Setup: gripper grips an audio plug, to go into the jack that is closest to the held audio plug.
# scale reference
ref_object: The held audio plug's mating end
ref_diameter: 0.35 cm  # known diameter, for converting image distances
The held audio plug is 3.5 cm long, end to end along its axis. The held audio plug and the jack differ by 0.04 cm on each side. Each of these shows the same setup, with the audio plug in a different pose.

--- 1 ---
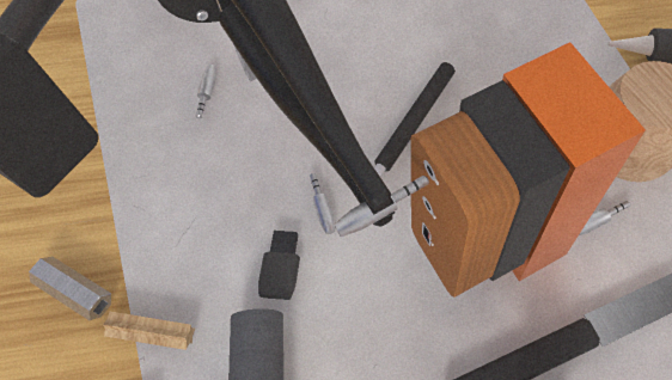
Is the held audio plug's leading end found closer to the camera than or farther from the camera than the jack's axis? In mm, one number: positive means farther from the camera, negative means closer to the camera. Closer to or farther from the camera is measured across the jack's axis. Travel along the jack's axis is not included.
-0.8
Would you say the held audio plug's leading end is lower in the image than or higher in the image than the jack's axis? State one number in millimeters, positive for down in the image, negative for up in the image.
2.1
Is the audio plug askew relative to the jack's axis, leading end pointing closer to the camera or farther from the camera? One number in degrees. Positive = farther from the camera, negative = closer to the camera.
0
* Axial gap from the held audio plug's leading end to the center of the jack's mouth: 2.5 mm

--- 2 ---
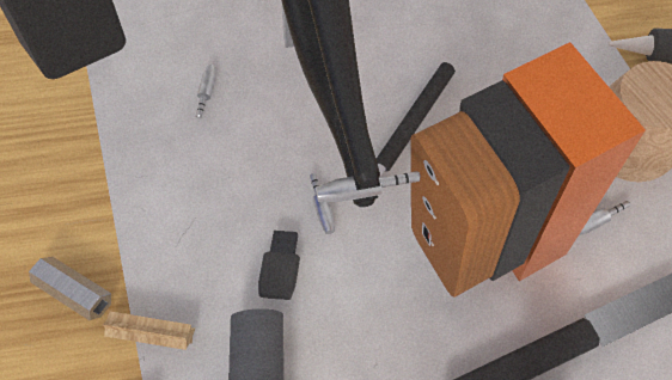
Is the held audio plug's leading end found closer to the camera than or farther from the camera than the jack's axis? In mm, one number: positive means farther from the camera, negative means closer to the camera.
-1.8
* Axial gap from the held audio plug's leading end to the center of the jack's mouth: 4.5 mm

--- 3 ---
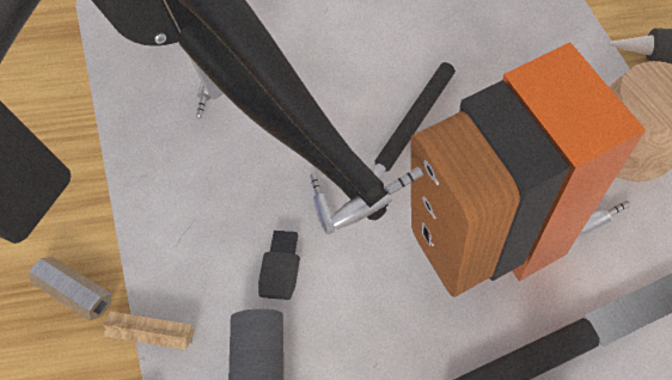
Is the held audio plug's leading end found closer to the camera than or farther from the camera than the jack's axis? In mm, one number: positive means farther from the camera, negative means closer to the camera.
0.2
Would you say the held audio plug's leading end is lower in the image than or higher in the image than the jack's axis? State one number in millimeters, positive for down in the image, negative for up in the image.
-1.3
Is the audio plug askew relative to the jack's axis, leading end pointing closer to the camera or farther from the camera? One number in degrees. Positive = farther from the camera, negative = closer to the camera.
-8
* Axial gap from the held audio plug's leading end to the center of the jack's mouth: 2.3 mm

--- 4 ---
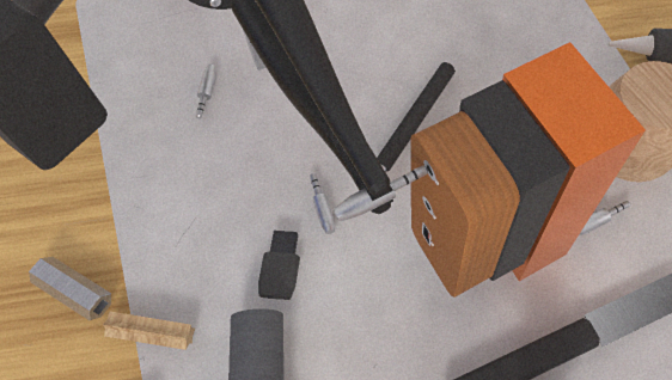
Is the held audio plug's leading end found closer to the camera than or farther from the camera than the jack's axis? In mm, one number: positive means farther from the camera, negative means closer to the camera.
2.8
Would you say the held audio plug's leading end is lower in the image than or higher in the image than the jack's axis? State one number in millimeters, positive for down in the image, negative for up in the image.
-1.0
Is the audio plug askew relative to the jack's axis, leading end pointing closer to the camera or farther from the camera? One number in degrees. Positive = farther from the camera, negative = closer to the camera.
-1
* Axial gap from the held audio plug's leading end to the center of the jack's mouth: 0.2 mm

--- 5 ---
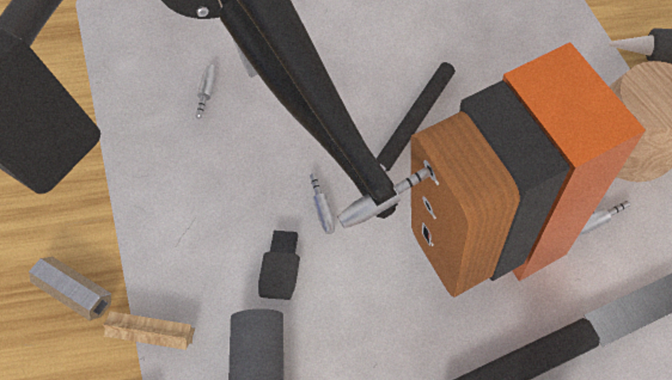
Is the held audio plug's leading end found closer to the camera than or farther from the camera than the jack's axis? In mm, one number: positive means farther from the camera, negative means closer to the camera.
0.1
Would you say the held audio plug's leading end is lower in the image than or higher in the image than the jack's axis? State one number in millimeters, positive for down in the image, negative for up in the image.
-0.1
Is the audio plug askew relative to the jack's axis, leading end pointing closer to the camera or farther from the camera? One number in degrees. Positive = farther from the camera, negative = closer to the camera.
1
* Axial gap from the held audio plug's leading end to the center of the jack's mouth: 0.2 mm

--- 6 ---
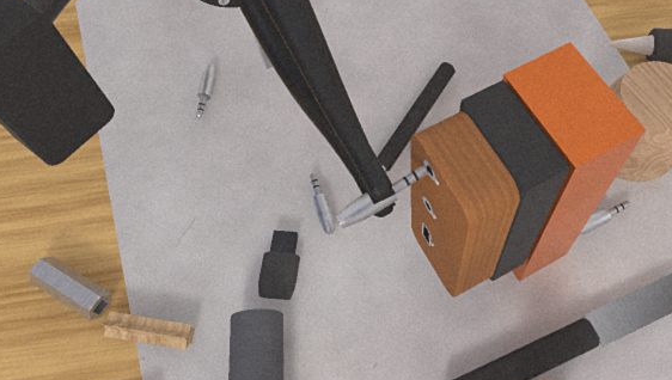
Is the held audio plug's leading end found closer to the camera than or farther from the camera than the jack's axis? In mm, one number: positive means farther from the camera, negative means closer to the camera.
0.7
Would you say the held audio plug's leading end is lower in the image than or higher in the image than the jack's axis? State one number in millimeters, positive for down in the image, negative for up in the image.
-1.0
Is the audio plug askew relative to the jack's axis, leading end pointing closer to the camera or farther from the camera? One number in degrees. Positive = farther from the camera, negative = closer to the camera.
-4
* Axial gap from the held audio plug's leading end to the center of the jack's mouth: 0.6 mm

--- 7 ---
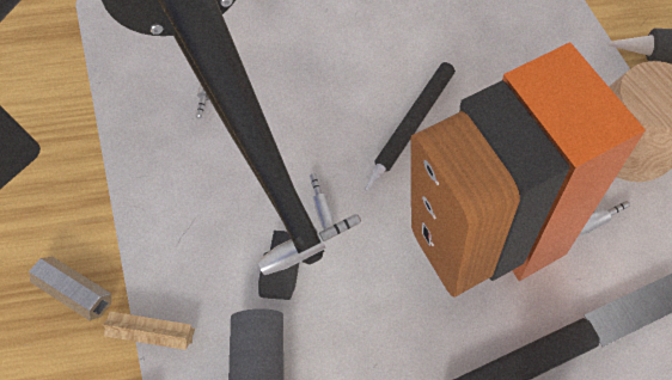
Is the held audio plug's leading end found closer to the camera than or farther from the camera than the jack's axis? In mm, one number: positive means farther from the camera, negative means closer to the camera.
-4.2
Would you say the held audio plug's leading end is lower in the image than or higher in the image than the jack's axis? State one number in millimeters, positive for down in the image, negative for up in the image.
3.3
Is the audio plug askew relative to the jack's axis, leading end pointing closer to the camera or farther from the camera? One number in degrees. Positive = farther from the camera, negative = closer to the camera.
0
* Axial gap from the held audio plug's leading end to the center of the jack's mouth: 29.0 mm

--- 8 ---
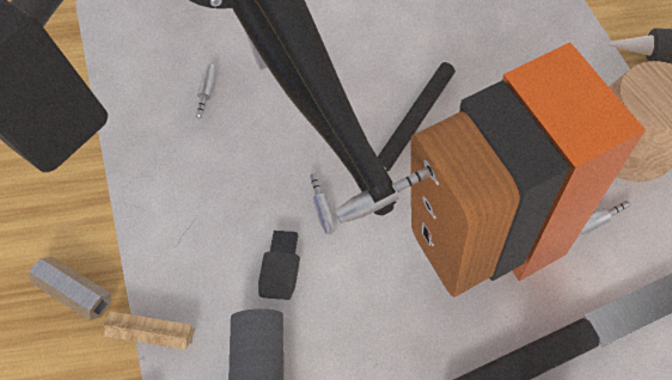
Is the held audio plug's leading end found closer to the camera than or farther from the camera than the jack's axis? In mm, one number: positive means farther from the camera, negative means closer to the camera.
0.0
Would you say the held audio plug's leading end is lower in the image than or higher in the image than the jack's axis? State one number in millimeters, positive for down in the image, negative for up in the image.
0.0
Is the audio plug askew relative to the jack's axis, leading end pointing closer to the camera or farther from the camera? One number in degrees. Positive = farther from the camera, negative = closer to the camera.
0
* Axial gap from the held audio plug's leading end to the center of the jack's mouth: 0.2 mm
